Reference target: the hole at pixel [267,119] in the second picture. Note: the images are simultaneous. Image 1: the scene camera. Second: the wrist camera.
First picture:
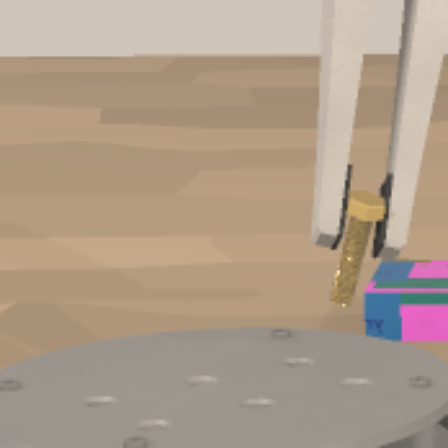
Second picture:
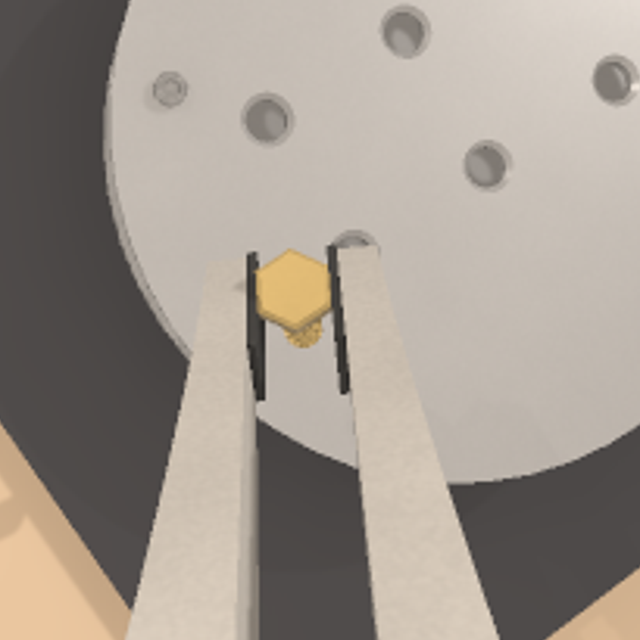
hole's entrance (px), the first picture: (354, 383)
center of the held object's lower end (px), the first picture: (340, 301)
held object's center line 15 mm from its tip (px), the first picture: (356, 239)
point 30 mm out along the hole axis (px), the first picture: (349, 239)
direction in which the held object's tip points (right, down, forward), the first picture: [-0.27, 0.83, 0.48]
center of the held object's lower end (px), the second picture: (303, 329)
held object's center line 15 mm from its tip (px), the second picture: (297, 306)
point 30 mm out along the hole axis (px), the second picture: (321, 79)
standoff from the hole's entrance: 11 mm
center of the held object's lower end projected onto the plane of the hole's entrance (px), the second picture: (285, 326)
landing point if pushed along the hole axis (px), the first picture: (342, 349)
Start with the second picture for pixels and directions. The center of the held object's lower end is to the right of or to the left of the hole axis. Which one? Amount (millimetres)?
3 mm right
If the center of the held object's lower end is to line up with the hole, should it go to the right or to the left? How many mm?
3 mm left
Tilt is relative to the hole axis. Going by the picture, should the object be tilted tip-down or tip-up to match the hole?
tip-up
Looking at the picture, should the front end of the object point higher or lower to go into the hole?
higher
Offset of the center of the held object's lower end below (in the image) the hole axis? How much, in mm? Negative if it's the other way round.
+28
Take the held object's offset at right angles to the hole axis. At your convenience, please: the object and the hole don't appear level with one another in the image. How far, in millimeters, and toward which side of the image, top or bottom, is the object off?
Toward the bottom, 28 mm
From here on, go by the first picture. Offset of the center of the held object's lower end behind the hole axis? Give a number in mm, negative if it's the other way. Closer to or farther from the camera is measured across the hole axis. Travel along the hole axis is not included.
+28
